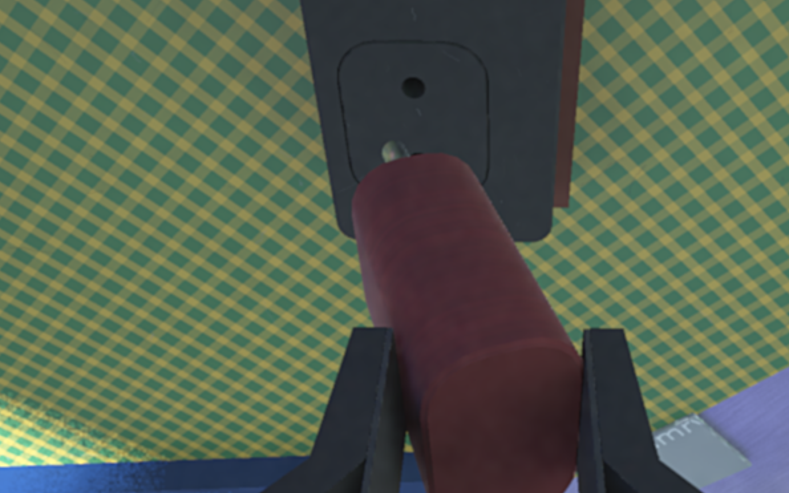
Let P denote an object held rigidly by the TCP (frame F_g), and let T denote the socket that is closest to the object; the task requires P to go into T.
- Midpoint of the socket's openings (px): (416, 126)
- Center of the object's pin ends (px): (398, 194)
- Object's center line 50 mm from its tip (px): (475, 372)
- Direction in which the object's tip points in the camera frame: [-0.32, -0.61, 0.73]
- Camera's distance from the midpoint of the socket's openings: 18.7 cm
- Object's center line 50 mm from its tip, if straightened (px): (362, 399)
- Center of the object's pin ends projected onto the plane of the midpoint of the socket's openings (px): (413, 104)
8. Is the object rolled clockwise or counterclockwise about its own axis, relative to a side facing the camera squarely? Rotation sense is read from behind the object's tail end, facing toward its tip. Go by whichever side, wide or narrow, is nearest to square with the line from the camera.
Clockwise
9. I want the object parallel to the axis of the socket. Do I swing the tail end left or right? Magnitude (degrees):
Left, 18 degrees
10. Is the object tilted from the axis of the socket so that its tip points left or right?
Left
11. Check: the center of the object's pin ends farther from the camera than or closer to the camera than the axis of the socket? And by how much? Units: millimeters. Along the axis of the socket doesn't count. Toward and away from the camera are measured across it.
Closer, 5 mm
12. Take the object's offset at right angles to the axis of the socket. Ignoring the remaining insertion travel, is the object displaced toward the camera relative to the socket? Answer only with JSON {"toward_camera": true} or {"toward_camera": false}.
{"toward_camera": true}
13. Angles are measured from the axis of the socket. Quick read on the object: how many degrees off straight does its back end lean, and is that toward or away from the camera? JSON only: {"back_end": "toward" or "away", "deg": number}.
{"back_end": "toward", "deg": 8}
